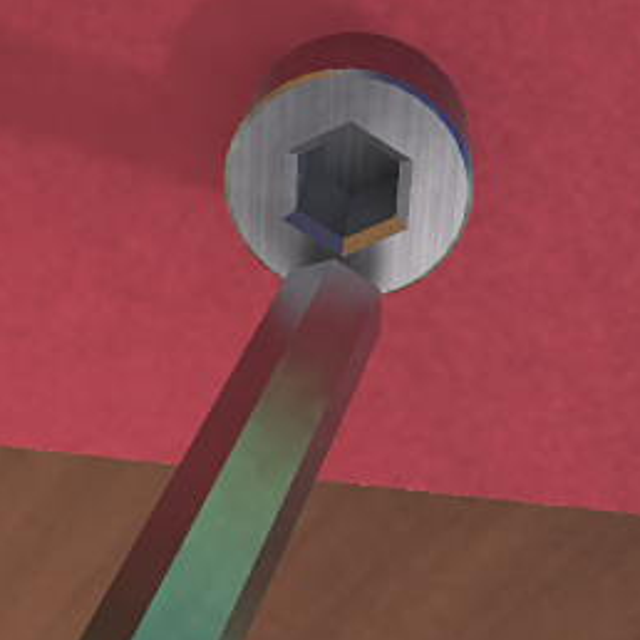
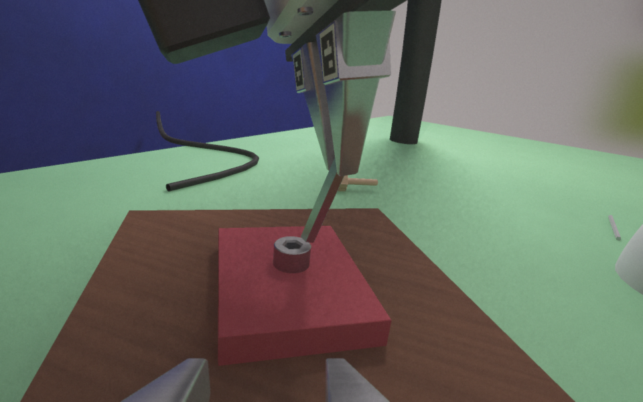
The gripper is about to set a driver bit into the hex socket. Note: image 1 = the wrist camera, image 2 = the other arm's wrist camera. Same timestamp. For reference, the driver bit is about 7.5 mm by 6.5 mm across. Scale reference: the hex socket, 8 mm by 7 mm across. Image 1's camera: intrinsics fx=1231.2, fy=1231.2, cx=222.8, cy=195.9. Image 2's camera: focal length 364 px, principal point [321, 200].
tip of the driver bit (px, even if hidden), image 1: [336, 298]
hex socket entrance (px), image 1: [346, 190]
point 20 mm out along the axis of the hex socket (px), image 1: [321, 328]
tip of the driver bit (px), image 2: [307, 238]
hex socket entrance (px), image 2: [292, 244]
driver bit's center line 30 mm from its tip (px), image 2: [331, 184]
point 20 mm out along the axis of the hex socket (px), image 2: [295, 203]
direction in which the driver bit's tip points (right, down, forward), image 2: [-0.35, 0.80, 0.48]
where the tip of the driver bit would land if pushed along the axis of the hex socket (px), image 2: [307, 244]
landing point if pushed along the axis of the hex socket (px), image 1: [339, 280]
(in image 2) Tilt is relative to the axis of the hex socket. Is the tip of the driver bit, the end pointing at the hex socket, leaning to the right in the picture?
No
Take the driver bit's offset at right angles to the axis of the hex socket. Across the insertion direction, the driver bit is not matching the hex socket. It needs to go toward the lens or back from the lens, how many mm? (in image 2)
Toward the lens, 2 mm.
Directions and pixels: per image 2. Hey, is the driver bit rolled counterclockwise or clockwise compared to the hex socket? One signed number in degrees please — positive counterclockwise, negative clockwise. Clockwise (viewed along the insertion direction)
1.4
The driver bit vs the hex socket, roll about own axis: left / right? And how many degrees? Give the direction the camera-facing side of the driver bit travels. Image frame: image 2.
right, 1.4°
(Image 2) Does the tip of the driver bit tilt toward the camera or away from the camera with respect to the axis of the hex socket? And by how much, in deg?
away, 9.8°
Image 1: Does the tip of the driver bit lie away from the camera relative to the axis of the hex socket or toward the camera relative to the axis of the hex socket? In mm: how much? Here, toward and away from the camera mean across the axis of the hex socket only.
away, 7 mm
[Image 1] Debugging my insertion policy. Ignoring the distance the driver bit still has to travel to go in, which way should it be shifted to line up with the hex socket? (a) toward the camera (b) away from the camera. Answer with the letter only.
a
